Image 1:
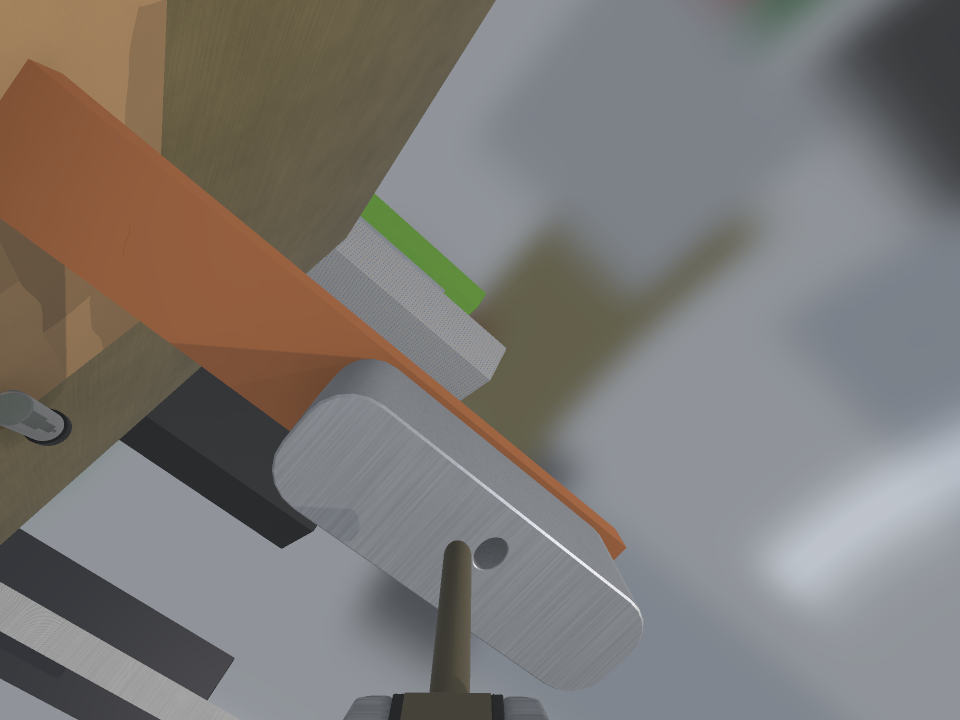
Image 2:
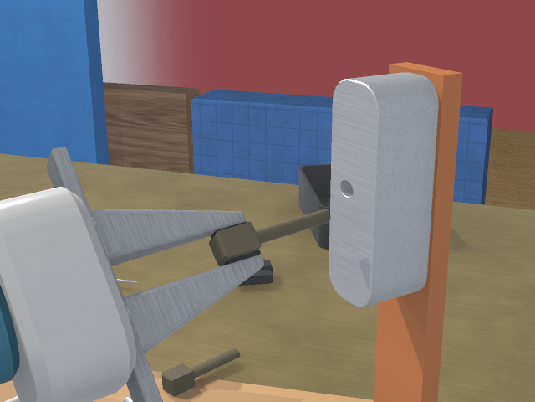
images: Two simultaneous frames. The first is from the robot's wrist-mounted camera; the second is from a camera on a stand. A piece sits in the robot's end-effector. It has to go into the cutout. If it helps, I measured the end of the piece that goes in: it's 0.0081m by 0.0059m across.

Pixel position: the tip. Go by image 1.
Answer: (457, 557)

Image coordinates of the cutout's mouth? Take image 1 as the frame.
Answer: (490, 554)

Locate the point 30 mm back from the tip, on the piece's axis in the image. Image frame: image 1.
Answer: (450, 678)

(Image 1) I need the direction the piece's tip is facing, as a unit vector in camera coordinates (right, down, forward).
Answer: [-0.01, -0.21, 0.98]

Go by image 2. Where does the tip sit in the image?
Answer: (325, 216)

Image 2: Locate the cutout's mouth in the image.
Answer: (346, 188)

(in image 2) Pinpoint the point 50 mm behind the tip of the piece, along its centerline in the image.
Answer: (225, 247)

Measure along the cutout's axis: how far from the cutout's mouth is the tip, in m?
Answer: 0.0107 m

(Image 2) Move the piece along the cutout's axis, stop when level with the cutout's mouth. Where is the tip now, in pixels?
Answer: (345, 211)

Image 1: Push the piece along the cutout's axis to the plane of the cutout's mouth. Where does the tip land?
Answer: (456, 528)

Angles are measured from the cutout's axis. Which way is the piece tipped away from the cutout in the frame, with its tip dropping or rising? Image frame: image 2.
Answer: rising

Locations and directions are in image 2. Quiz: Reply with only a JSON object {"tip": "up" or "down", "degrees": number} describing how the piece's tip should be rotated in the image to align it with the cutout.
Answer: {"tip": "down", "degrees": 4}

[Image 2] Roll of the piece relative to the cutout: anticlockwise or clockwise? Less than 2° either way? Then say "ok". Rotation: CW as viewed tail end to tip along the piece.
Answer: Anticlockwise

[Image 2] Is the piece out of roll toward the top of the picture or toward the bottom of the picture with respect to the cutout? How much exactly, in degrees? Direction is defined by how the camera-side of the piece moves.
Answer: Up, 41°

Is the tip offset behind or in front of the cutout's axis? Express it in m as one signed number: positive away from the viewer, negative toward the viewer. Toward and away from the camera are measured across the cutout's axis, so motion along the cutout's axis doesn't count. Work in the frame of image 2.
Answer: +0.0040

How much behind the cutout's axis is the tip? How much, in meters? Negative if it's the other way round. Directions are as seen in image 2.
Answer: +0.0040
